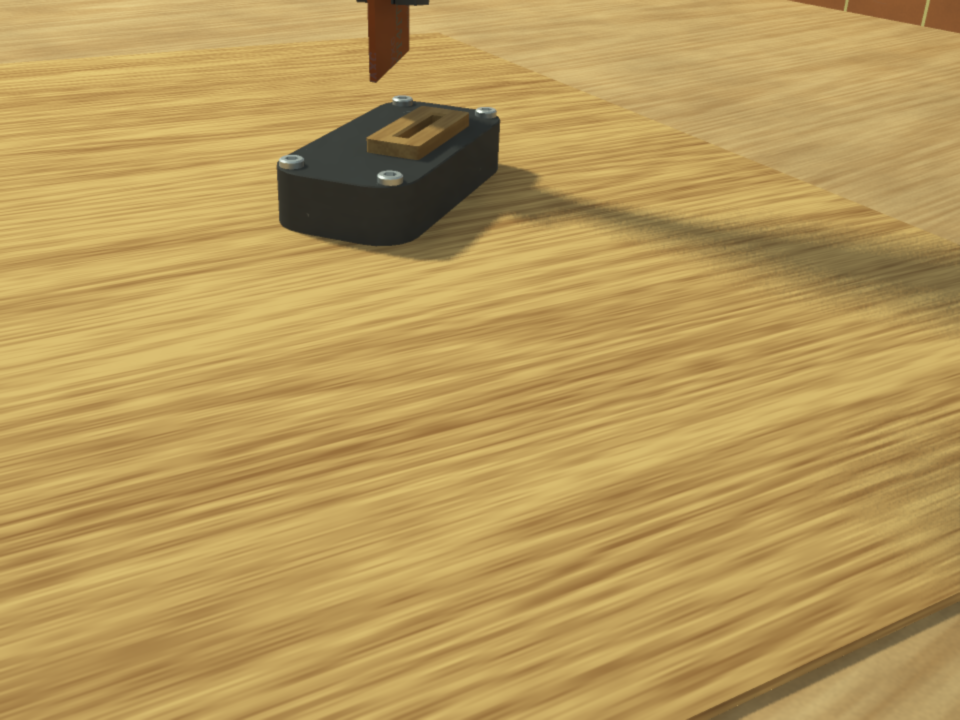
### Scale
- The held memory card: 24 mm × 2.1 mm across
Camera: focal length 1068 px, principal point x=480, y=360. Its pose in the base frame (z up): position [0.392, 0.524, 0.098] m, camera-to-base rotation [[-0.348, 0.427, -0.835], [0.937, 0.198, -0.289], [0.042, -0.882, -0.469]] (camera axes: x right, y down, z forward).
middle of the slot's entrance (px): x=420, y=124
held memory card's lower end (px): x=390, y=66
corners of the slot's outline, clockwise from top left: x=394, y=135, x=432, y=112, x=444, y=114, x=407, y=137
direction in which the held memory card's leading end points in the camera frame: [-0.04, 0.77, 0.63]
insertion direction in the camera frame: [-0.04, 0.88, 0.47]
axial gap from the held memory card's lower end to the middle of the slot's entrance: 9.9 mm
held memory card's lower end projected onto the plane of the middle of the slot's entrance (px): x=390, y=100

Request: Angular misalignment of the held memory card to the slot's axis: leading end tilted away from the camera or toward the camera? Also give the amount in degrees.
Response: away, 11°

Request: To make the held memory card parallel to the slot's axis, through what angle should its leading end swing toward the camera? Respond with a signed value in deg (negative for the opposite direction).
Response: 11

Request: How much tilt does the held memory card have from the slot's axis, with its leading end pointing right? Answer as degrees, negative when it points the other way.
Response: 1

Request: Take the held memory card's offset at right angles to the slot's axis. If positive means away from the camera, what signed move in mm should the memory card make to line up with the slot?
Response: -24.3 mm

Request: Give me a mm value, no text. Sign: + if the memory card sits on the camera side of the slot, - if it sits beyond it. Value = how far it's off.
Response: -24.3

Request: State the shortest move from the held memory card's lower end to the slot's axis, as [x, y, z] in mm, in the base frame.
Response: [18.8, 17.5, 0.0]

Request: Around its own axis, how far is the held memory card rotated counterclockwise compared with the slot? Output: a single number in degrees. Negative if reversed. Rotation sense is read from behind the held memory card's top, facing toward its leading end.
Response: 2

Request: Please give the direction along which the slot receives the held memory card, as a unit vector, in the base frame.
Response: [0.00, 0.00, -1.00]

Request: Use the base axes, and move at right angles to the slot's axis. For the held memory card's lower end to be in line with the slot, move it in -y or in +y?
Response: +y

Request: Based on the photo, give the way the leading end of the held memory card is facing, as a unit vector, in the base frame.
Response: [-0.18, -0.07, -0.98]
